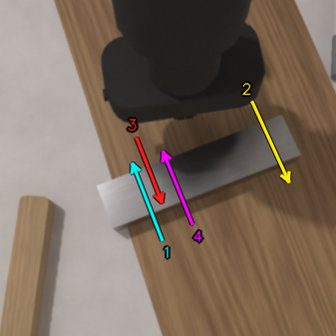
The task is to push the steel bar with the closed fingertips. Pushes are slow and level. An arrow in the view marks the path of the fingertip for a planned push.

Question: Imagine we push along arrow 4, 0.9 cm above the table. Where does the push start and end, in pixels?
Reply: From (192, 223) to (163, 152)

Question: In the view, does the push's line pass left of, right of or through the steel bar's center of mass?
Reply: Left of it

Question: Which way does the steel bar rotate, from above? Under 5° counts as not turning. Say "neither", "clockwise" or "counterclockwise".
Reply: clockwise
